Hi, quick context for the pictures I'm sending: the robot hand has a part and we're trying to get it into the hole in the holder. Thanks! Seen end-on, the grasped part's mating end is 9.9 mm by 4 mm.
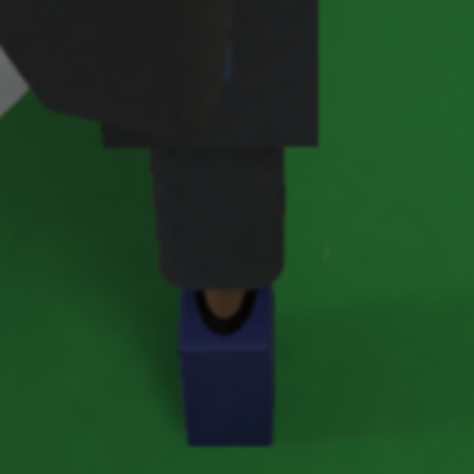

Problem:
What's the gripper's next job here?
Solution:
It's lined up and straight, so slide it straight in.
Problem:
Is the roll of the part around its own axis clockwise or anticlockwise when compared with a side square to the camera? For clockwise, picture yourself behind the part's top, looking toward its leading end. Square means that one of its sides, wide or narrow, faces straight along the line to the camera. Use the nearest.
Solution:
clockwise
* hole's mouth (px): (226, 282)
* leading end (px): (225, 275)
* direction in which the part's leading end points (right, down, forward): [-0.01, 0.73, 0.69]
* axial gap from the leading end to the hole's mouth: 0.8 mm
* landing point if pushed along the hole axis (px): (226, 280)
